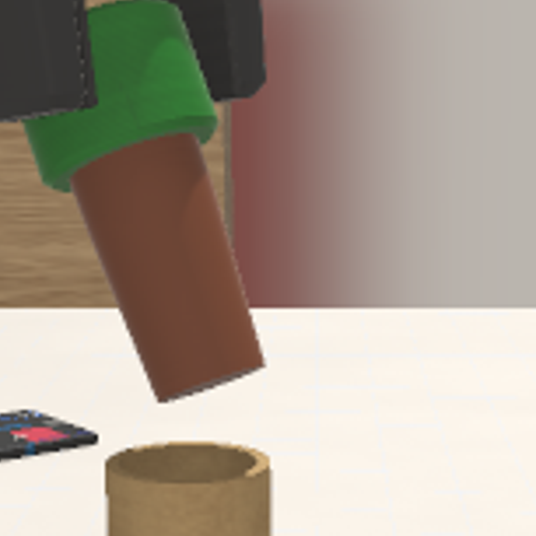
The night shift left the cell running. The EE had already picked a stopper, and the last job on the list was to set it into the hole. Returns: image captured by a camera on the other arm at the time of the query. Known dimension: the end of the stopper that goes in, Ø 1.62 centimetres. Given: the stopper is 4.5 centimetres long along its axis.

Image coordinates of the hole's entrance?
(187, 461)

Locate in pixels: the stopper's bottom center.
(211, 384)

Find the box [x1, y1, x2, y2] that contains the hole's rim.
[118, 444, 257, 480]

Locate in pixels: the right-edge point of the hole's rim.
(257, 460)

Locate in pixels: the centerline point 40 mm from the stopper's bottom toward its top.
(103, 75)

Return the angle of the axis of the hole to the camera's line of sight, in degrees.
75°

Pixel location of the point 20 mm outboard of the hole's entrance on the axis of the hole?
(185, 299)

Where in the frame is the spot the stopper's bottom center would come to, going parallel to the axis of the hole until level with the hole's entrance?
(212, 465)

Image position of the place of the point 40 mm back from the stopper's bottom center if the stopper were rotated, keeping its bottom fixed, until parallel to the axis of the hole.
(207, 44)

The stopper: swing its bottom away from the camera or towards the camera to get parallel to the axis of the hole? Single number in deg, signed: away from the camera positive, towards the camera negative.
16

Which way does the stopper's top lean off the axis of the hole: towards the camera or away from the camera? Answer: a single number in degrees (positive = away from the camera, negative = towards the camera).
16

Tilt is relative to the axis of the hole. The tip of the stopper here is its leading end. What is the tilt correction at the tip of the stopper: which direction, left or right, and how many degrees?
Left, 18°

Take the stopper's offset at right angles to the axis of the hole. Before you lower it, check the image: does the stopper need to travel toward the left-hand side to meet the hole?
Yes

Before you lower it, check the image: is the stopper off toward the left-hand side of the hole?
No

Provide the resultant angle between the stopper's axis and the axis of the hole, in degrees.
24°
